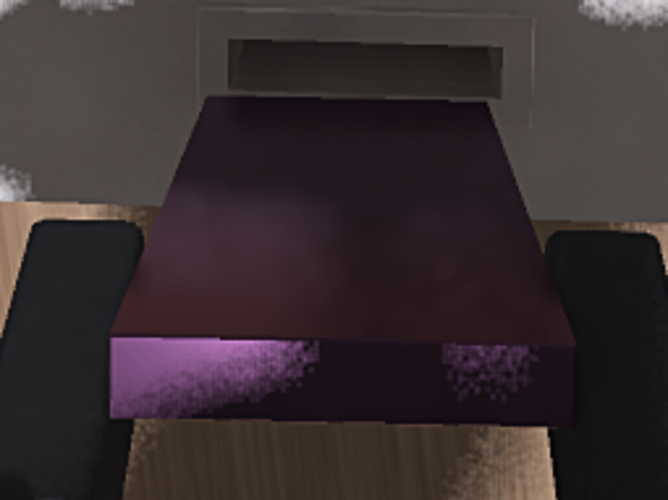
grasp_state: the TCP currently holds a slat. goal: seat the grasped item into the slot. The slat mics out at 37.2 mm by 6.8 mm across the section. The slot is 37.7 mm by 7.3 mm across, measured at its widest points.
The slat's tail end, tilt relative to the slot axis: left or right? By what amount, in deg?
1.1° right

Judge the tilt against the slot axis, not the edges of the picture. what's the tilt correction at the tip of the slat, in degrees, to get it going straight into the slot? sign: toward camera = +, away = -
+3.6°

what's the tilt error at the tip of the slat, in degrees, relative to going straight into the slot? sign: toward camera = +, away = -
-3.6°

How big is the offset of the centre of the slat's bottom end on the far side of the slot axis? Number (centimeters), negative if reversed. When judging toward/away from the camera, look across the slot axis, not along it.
0.6

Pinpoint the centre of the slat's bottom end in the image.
(346, 123)

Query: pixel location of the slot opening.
(364, 68)

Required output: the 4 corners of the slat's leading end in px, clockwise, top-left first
(207, 94), (486, 100), (485, 151), (206, 145)

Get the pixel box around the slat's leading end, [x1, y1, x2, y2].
[206, 94, 486, 151]

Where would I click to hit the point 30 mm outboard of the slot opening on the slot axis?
(360, 164)

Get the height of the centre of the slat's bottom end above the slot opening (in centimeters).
0.5

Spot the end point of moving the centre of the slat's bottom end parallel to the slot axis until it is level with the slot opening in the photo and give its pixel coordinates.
(347, 107)

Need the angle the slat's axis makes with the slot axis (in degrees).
3.8
